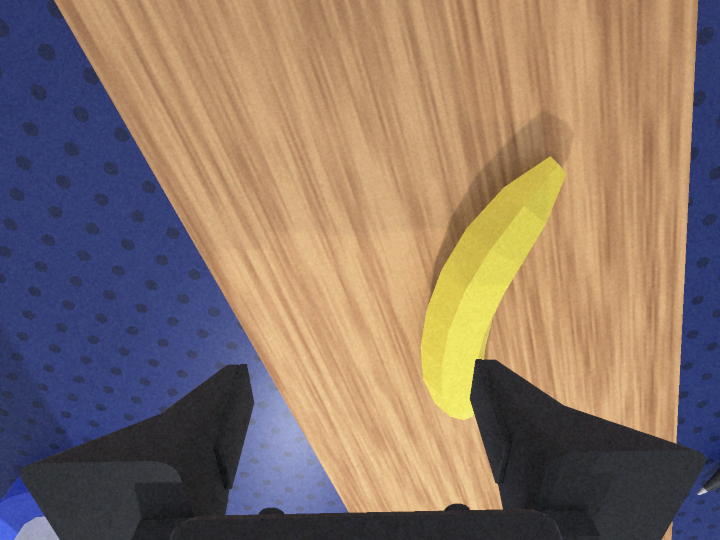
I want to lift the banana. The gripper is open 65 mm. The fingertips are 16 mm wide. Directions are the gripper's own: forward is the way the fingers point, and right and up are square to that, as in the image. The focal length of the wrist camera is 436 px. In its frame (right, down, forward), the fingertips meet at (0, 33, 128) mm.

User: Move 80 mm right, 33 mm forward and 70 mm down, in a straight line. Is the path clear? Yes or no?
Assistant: Yes

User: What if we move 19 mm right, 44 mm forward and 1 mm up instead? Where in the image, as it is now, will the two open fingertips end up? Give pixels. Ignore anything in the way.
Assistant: (325, 297) and (496, 293)

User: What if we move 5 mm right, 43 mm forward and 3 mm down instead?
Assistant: (289, 308) and (458, 305)
